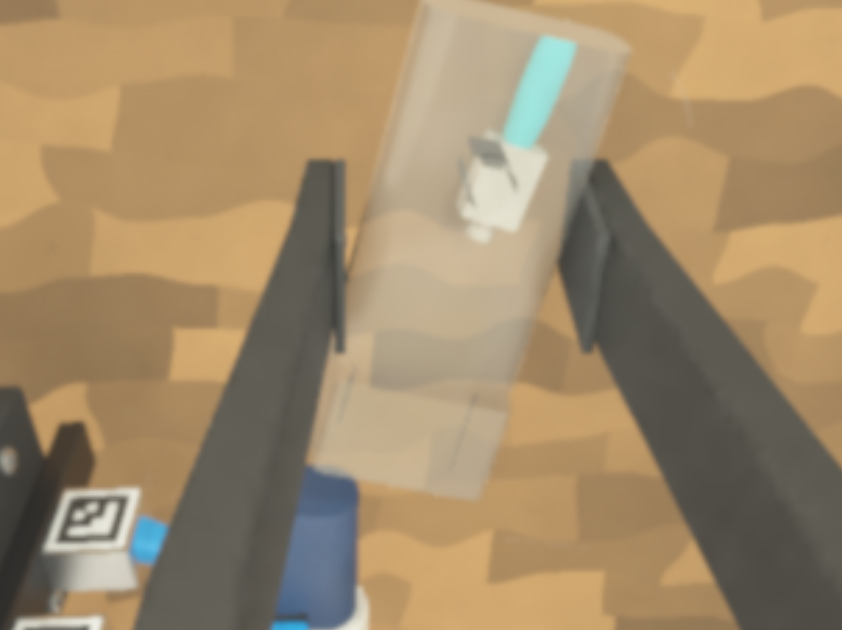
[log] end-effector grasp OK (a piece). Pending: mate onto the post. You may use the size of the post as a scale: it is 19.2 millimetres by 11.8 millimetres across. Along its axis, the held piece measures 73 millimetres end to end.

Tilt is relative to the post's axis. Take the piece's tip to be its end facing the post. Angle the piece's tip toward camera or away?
away
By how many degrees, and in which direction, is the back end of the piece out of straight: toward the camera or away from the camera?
6.8°, away from the camera
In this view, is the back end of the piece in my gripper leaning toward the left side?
No
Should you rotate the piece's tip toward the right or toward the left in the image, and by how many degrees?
Toward the right, 13.1°
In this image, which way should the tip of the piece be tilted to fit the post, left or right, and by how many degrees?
Right, 13.1 degrees
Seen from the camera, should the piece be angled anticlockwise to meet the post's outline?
No
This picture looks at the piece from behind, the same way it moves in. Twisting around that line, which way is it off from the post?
Counterclockwise.
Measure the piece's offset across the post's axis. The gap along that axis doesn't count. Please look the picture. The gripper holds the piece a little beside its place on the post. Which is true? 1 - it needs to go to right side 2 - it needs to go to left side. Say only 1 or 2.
2
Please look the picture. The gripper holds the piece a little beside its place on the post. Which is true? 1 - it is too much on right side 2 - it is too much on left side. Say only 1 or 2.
1
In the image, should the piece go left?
Yes
